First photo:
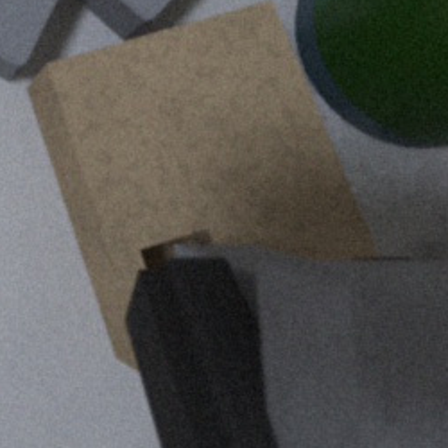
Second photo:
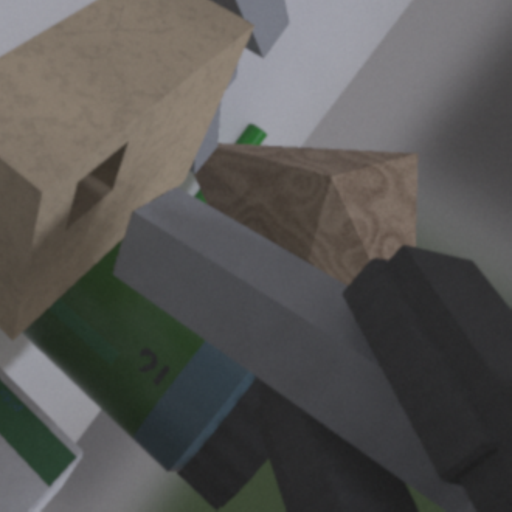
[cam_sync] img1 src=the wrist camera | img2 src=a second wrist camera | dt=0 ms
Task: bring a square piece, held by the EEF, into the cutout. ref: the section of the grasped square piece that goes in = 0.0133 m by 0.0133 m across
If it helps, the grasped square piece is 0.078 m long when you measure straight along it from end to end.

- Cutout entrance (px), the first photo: x=186, y=275
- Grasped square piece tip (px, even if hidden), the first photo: x=214, y=281
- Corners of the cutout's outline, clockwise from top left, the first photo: x=139, y=249, x=207, y=229, x=233, y=301, x=165, y=322
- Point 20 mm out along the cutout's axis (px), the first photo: x=232, y=282
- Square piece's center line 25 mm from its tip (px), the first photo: x=260, y=304
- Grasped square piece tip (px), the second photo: x=142, y=228
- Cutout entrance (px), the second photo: x=96, y=186
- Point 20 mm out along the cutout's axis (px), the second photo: x=189, y=257
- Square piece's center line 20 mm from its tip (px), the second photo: x=247, y=295
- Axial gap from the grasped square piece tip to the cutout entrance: 11.0 mm
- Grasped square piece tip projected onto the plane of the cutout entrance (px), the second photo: x=93, y=190
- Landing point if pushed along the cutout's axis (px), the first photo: x=190, y=277
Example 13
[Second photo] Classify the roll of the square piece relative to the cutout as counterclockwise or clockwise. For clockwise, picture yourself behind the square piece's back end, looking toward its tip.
Clockwise
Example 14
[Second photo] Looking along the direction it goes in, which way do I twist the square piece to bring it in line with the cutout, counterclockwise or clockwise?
Twist it 16° counterclockwise.
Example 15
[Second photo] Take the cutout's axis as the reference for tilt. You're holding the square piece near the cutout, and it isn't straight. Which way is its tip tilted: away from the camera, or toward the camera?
away
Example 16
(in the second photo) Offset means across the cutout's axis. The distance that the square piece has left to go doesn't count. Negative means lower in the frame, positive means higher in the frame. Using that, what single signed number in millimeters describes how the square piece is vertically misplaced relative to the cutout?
-0.9 mm
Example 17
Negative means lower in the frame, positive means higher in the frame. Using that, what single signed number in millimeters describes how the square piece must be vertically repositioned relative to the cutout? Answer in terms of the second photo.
+0.9 mm
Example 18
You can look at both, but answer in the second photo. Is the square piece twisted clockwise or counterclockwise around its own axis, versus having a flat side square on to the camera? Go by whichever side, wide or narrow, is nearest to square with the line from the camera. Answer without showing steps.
Counterclockwise
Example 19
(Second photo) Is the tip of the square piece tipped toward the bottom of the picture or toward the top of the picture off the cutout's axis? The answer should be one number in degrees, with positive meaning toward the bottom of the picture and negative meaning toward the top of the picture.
5
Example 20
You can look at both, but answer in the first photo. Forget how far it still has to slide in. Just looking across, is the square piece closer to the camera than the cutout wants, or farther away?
farther away
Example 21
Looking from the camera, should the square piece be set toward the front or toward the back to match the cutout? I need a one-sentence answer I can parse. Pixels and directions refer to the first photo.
It should be set toward the front.
